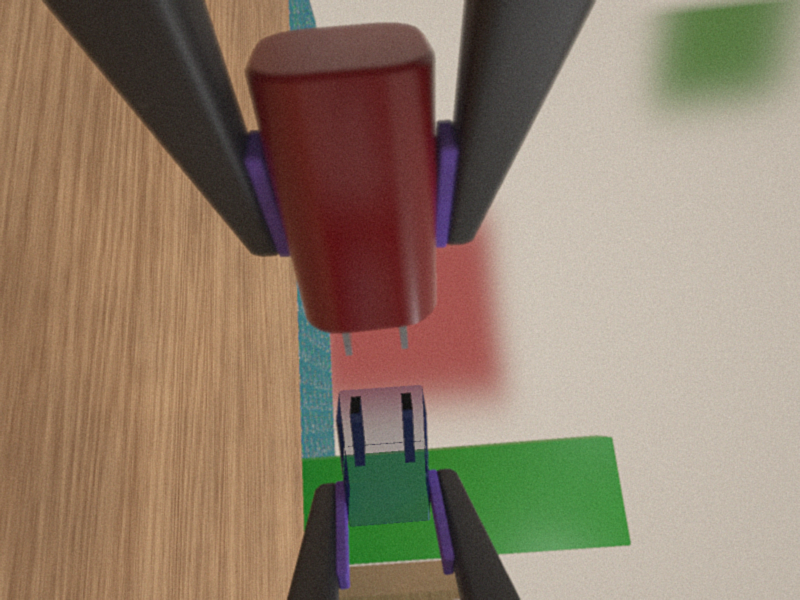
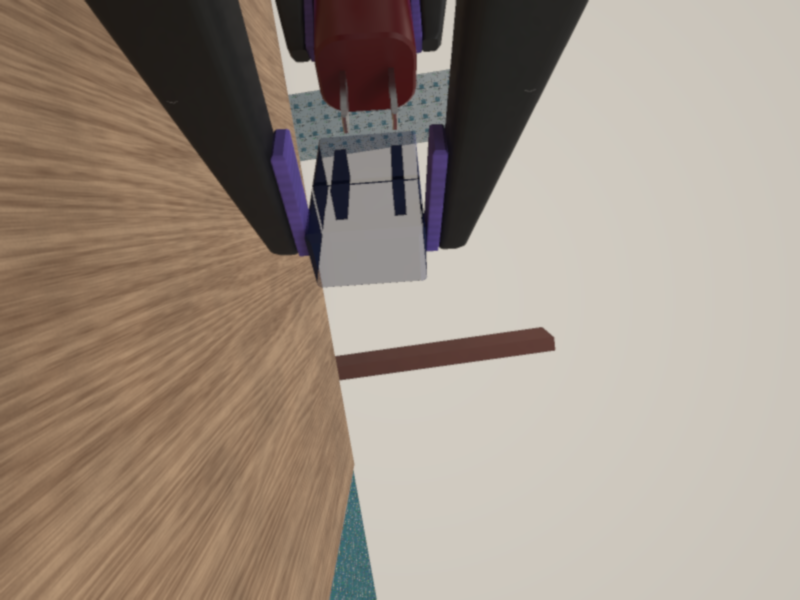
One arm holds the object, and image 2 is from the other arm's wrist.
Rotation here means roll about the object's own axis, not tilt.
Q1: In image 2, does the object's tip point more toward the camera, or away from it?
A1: toward
